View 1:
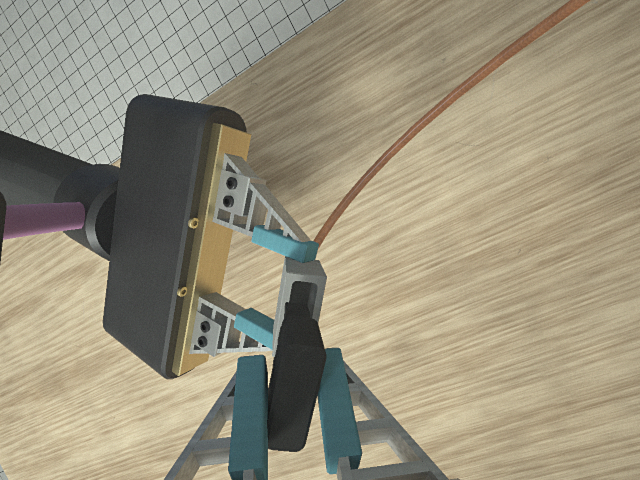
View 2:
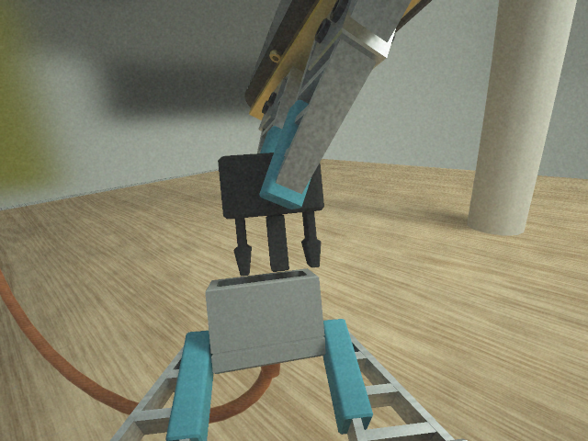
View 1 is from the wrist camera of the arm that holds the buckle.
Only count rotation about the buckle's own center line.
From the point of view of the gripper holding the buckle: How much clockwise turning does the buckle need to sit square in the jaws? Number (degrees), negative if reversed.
-14.6
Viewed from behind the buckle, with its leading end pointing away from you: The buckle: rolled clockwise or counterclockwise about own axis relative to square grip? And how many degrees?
clockwise, 14.6 deg
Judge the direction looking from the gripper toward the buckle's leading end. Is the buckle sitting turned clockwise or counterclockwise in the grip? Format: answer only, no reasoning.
clockwise
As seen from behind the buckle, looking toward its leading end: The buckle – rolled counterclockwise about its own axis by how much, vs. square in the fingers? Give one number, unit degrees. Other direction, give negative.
-14.6
